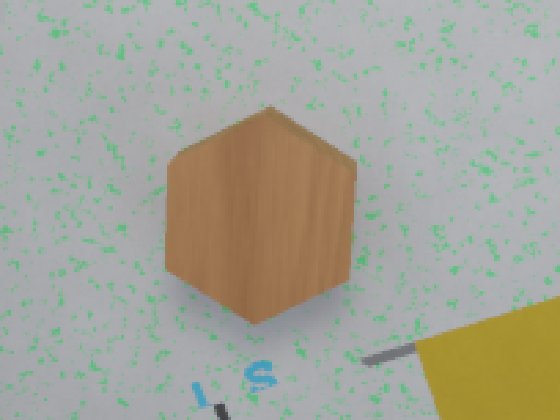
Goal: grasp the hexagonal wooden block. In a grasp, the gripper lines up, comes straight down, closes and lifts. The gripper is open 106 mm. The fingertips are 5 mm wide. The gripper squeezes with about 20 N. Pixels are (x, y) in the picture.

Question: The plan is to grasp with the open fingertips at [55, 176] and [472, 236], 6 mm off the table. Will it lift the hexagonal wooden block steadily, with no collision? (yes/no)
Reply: yes
